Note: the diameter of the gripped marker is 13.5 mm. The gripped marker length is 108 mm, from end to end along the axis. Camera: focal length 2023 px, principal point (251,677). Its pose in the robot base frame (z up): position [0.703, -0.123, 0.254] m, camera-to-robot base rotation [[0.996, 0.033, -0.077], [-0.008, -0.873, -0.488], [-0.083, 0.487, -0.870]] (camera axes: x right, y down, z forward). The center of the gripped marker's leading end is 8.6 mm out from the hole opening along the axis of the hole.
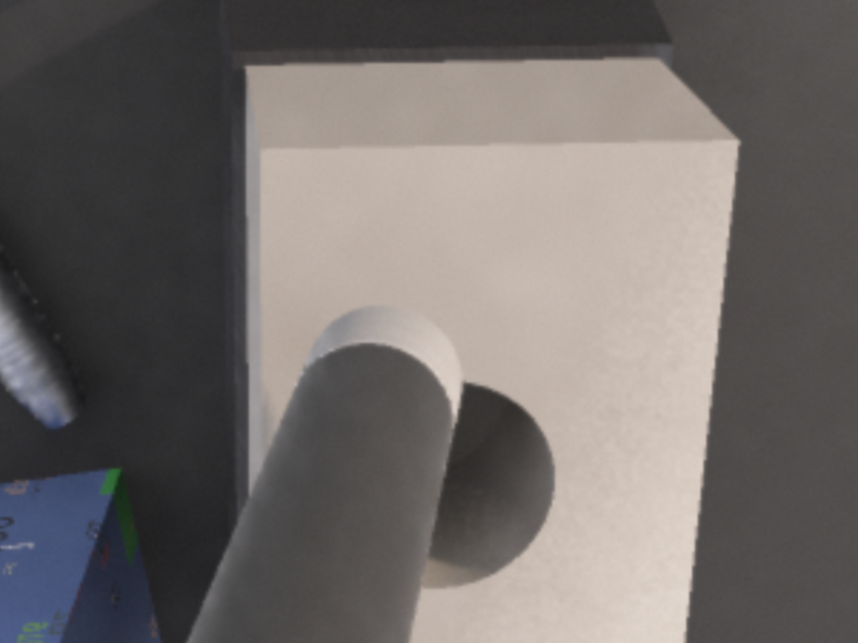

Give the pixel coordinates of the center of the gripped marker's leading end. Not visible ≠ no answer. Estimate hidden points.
(384,377)
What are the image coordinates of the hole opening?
(442,487)
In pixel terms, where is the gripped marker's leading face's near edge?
(366,315)
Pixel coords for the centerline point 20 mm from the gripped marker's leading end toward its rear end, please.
(356,465)
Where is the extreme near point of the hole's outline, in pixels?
(413,386)
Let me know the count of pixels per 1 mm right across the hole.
10.9
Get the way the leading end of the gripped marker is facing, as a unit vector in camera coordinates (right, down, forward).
[0.16, -0.47, 0.87]
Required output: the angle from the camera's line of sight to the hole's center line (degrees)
25
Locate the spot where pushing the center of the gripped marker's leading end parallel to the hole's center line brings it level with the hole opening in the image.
(374,343)
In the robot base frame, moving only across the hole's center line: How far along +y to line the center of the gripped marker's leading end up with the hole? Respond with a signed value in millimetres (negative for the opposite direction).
-14
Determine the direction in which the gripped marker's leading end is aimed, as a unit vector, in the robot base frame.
[0.08, -0.02, -1.00]
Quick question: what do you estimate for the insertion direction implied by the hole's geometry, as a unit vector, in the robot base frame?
[-0.13, 0.00, -0.99]
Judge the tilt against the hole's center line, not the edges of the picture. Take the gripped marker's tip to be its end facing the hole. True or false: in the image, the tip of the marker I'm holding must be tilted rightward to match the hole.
False
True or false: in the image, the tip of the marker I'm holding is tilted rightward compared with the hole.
True
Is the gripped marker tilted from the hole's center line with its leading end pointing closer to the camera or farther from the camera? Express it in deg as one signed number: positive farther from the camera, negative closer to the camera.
4
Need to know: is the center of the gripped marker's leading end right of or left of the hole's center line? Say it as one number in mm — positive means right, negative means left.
-2
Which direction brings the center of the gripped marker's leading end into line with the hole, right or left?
Right
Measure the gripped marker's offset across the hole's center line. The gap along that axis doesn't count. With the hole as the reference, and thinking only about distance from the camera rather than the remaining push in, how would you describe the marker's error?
Closer to the camera than the target
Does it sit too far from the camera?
No.
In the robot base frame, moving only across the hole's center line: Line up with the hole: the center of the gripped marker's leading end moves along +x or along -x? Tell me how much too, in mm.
7 mm +x
